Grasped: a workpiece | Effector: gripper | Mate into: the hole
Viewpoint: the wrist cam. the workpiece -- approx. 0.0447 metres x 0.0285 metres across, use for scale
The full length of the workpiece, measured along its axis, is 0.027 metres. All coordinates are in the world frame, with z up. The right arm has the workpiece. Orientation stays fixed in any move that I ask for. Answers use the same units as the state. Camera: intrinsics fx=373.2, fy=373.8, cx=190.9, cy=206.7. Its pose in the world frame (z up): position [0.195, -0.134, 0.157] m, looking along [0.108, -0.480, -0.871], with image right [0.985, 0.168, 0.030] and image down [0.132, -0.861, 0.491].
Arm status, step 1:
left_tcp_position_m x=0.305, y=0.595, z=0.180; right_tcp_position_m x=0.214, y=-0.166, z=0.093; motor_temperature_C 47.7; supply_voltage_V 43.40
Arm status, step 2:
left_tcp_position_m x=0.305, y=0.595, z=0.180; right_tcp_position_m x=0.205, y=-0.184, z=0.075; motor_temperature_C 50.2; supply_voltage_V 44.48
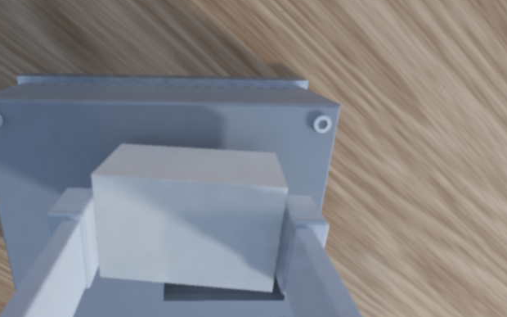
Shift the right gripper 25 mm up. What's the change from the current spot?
x=0.000, y=0.000, z=0.025

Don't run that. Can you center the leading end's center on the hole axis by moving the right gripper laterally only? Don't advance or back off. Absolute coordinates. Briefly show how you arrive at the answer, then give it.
Now at x=0.205, y=-0.184, z=0.075
Move by x=0.017, y=-0.029, z=0.002
x: 0.205 + 0.017 = 0.222
y: -0.184 - 0.029 = -0.213
z: 0.075 + 0.002 = 0.077
Final answer: x=0.222, y=-0.213, z=0.077
